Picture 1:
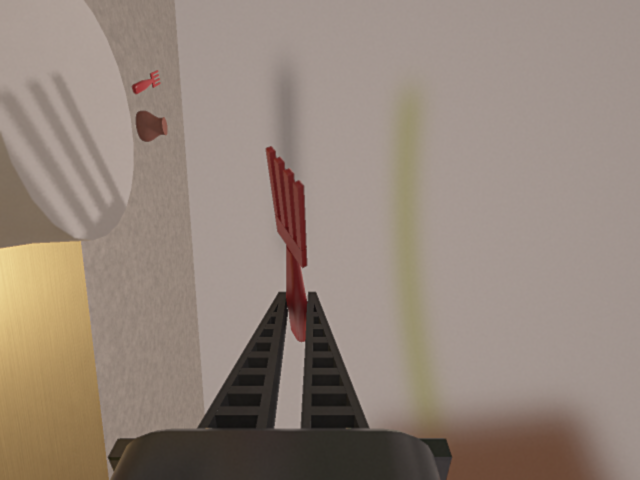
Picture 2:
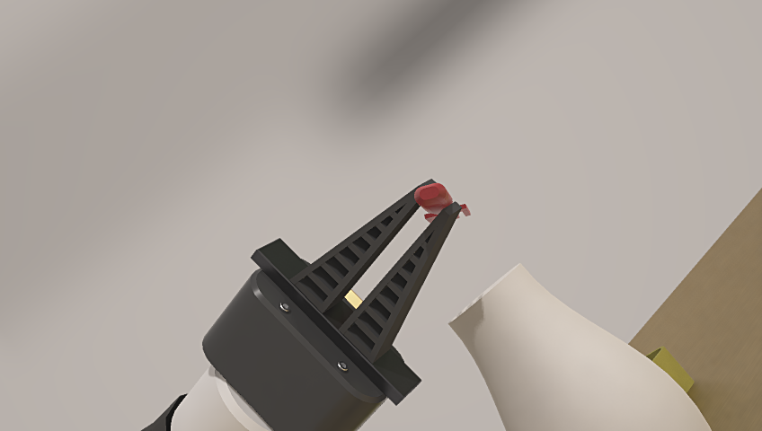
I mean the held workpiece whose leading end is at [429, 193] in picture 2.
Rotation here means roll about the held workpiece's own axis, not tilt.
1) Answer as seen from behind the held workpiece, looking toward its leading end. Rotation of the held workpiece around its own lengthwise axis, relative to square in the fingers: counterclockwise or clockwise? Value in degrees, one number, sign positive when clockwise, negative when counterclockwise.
-31

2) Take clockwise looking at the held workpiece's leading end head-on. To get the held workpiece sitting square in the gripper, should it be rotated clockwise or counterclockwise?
Counterclockwise

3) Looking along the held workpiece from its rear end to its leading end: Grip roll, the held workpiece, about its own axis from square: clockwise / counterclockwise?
Counterclockwise
